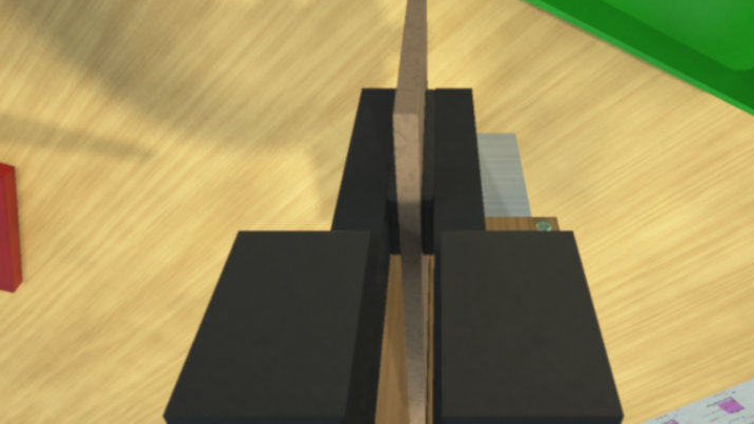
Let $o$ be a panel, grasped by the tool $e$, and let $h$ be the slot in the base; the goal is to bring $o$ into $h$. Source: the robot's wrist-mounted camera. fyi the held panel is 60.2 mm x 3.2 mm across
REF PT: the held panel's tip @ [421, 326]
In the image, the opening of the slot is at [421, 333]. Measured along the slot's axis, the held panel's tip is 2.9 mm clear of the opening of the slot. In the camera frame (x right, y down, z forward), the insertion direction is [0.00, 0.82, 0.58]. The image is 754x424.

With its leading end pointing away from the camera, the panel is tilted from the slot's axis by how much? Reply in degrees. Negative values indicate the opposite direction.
0
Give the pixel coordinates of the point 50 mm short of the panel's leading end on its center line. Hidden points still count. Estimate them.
[418, 191]
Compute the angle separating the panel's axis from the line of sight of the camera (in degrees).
34 degrees
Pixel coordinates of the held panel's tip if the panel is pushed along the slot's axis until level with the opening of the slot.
[421, 333]
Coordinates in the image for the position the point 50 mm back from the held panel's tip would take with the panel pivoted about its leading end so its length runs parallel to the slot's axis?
[417, 190]
